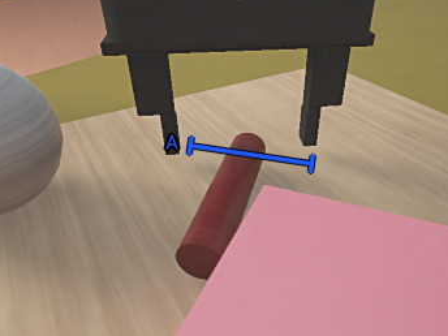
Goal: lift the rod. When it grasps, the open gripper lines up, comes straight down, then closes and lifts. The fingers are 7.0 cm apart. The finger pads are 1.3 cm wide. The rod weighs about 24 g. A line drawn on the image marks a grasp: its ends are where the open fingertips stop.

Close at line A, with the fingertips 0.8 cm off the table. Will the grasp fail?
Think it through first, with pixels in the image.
Open fingertips: [190, 145] and [311, 163]
Way in: clear.
The fingers overlap it by 1.2 cm from their tips.
Width at the pads: 1.9 cm
Once gripped, the pads press on it head-on.
Weight: about 24 g
Center of mass: [228, 194], 4.0 cm horizontally from the middle of where it's gripped
The pads can hold that.
Answer: No.
